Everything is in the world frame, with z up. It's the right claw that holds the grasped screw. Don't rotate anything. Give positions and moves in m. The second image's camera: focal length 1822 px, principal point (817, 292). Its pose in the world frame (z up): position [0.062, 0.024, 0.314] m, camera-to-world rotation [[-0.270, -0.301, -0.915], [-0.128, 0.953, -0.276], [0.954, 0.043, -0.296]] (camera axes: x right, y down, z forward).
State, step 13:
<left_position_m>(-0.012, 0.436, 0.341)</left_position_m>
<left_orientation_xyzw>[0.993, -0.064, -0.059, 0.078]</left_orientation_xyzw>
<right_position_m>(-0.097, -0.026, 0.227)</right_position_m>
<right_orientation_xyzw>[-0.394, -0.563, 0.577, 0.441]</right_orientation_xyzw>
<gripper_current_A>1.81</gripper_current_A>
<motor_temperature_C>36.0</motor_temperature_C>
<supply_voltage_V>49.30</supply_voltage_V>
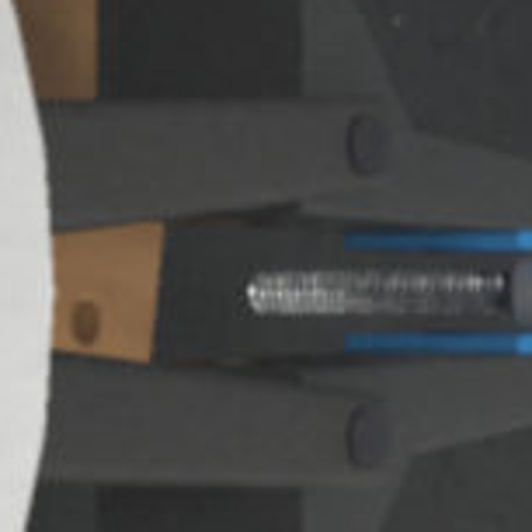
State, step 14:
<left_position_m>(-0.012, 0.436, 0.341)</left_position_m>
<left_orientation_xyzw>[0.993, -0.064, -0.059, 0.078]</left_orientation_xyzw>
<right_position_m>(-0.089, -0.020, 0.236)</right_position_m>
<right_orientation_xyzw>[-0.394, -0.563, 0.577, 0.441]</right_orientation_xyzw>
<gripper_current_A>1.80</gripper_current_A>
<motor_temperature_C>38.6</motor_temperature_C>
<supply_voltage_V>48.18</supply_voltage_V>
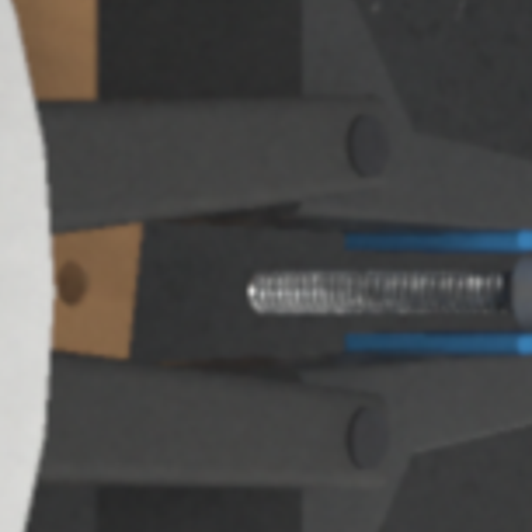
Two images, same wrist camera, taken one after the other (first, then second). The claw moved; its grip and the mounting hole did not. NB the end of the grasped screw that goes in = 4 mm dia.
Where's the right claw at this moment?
(-0.089, -0.020, 0.236)

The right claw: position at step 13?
(-0.097, -0.026, 0.227)

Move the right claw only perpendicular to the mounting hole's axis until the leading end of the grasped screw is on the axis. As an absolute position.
(-0.086, -0.019, 0.236)

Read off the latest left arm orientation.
[0.993, -0.064, -0.059, 0.078]
